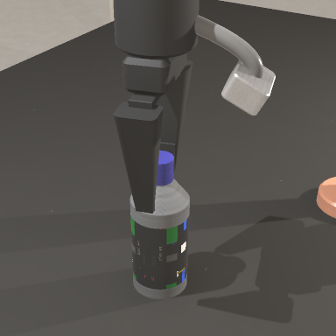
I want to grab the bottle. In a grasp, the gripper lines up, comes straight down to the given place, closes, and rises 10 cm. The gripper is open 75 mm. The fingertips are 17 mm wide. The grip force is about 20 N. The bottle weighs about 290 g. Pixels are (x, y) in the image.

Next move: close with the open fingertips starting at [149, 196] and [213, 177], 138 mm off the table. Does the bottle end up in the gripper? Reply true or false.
false
